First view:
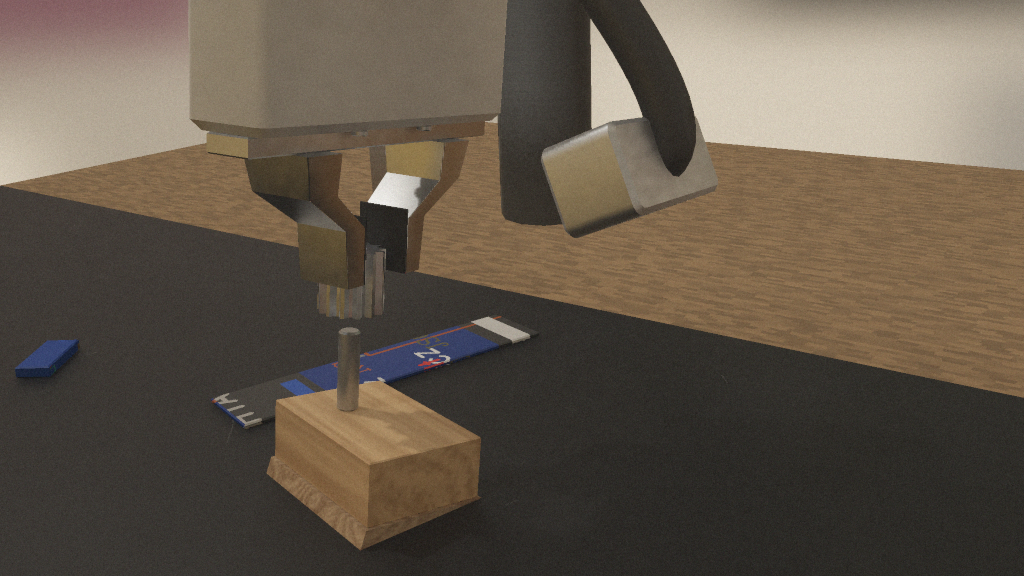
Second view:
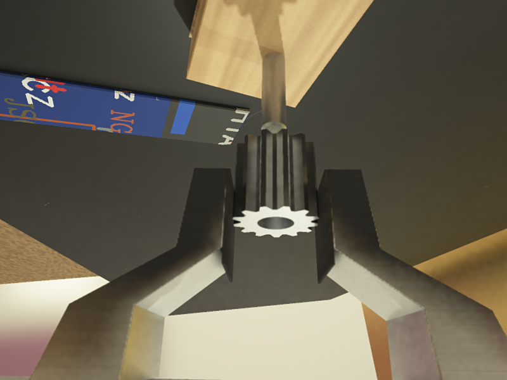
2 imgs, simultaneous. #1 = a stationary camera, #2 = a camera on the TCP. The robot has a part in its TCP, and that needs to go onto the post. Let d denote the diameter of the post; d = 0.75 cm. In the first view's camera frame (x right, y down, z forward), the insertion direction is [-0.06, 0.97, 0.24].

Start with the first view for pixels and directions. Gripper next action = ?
It's lined up and straight, so slide it straight on.
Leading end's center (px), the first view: [350, 310]
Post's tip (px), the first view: [349, 330]
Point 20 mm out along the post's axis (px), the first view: [351, 272]
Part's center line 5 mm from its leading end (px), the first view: [351, 296]
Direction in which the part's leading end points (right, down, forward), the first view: [-0.06, 0.97, 0.24]
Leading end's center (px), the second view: [275, 151]
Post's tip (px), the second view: [273, 131]
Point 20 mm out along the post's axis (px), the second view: [273, 193]
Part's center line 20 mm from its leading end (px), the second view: [275, 218]
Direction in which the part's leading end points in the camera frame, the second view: [0.02, -0.90, 0.44]
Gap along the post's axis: 7 mm
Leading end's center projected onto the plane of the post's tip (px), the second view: [275, 130]
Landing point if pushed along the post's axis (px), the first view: [350, 330]

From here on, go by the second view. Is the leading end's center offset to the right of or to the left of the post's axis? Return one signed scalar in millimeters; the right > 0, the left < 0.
0
